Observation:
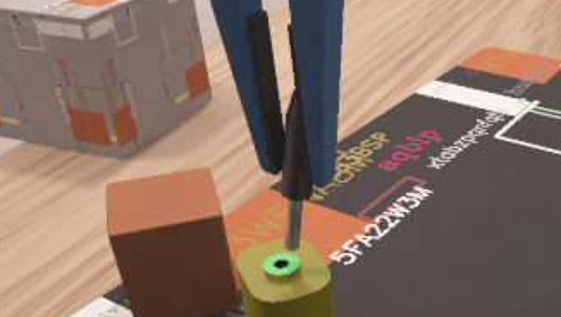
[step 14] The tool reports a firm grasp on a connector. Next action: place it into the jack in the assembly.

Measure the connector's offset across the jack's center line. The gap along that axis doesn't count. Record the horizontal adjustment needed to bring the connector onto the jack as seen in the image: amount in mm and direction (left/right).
3.5 mm left

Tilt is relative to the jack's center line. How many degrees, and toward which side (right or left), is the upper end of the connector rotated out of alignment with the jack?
10° to the right

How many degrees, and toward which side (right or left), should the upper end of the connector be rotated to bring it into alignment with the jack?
10° to the left

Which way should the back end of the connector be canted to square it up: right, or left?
It should be canted left.
